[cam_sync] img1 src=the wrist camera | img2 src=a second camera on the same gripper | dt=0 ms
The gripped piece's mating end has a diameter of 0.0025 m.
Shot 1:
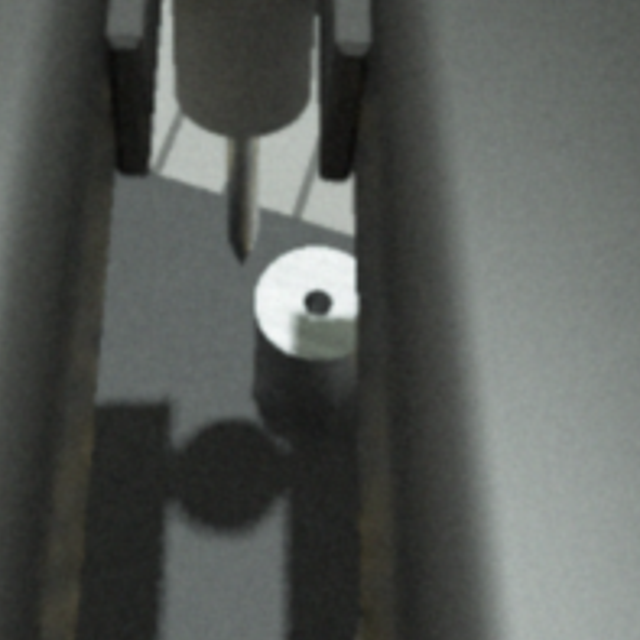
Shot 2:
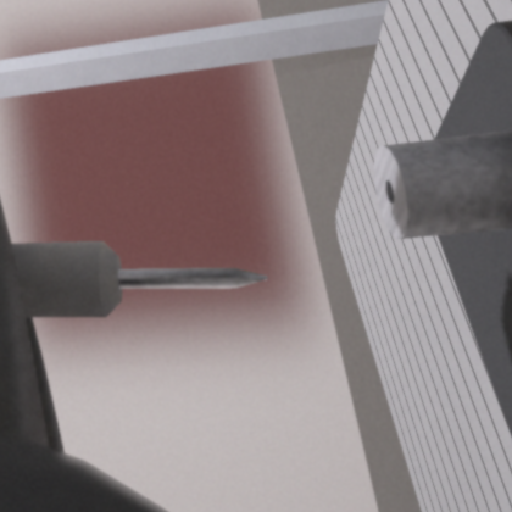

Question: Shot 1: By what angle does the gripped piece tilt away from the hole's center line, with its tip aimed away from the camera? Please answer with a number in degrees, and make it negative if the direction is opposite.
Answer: -6
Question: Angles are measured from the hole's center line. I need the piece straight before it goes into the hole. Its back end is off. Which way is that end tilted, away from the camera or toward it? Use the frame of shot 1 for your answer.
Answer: Away from the camera.
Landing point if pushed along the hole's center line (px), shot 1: (239, 357)
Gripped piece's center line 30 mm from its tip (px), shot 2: (33, 279)
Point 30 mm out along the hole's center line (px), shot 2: (138, 218)
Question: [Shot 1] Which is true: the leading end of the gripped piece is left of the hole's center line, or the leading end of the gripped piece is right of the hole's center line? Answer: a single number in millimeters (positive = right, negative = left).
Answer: -6.8
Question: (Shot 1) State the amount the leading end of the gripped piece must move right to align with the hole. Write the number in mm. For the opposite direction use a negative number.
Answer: 6.8
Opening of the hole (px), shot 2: (389, 192)
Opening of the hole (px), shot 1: (318, 302)
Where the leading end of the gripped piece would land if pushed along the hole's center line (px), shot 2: (401, 266)
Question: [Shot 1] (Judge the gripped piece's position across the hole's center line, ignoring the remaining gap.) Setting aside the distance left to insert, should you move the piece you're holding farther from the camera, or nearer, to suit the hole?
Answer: Farther
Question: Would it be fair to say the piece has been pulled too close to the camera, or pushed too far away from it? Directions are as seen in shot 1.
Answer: pulled
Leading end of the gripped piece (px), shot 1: (241, 264)
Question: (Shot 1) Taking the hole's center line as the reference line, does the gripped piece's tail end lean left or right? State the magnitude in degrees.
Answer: Left, 1°
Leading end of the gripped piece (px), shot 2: (267, 277)
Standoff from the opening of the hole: 15.3 mm
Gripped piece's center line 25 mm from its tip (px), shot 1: (243, 40)
